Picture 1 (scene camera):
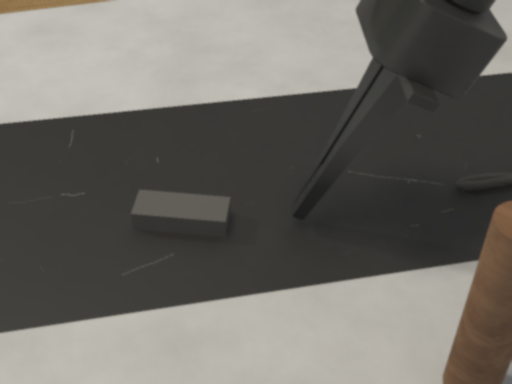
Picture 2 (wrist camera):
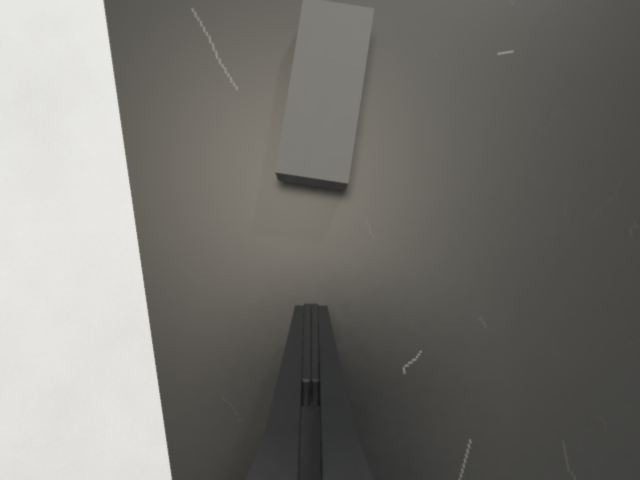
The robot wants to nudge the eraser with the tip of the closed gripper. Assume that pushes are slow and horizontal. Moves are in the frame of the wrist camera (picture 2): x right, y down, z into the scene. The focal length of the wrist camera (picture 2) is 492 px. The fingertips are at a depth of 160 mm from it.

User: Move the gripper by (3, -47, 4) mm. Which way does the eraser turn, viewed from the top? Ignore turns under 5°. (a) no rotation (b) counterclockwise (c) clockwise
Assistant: a

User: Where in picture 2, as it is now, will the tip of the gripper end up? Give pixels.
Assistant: (320, 171)

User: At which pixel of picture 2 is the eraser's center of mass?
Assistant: (324, 96)

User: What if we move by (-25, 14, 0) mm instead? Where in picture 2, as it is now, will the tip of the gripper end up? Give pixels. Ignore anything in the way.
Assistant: (234, 356)

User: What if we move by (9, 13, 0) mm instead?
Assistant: (339, 352)

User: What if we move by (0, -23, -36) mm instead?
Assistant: (308, 246)

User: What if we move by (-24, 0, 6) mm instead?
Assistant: (238, 311)

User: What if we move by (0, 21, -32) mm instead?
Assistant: (309, 413)
